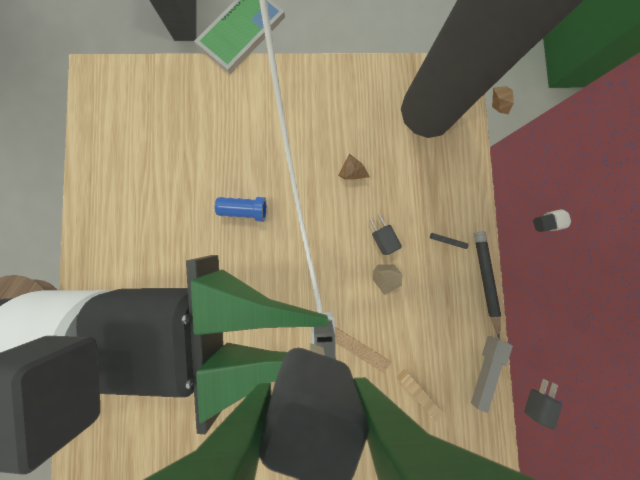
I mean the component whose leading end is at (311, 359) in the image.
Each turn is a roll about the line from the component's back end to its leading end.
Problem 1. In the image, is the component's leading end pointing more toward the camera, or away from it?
away

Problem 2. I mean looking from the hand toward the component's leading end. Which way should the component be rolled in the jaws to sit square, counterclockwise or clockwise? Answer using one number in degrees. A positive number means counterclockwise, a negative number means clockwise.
22
